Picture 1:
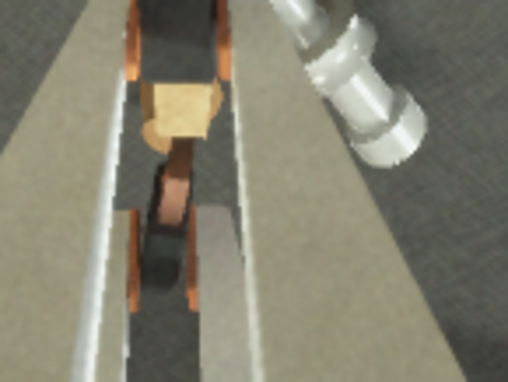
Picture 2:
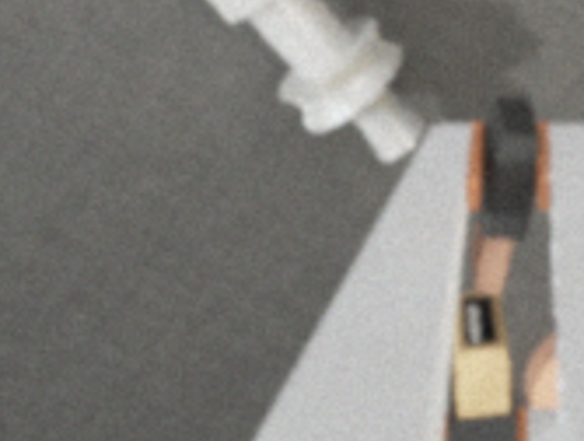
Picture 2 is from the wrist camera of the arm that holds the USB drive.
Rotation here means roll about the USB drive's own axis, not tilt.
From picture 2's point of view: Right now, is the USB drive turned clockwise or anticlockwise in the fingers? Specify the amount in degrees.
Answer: 7° anticlockwise
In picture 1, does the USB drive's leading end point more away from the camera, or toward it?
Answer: toward
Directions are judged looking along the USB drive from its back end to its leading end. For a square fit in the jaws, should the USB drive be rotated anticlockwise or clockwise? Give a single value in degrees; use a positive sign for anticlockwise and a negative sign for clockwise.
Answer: -7
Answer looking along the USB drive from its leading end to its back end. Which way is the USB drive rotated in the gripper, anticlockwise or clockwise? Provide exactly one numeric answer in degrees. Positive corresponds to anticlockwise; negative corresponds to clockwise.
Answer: -7
